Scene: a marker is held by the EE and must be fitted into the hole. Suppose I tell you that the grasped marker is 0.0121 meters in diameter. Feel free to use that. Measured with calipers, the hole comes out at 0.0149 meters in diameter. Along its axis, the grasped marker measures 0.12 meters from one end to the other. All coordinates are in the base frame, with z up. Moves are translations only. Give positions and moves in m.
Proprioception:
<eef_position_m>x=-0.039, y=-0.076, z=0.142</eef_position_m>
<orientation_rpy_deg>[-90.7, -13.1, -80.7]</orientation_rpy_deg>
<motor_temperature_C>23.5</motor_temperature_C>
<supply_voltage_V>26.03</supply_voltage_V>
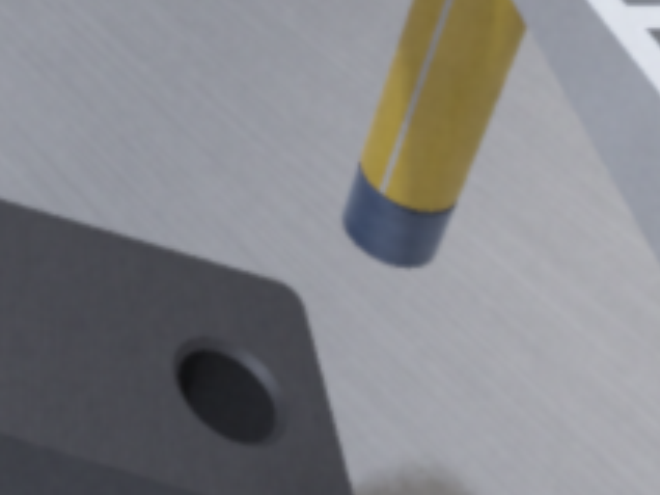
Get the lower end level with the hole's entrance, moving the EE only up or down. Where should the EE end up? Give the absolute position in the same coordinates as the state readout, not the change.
x=-0.039, y=-0.076, z=0.107
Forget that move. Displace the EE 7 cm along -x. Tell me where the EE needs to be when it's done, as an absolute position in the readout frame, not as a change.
x=-0.109, y=-0.076, z=0.142
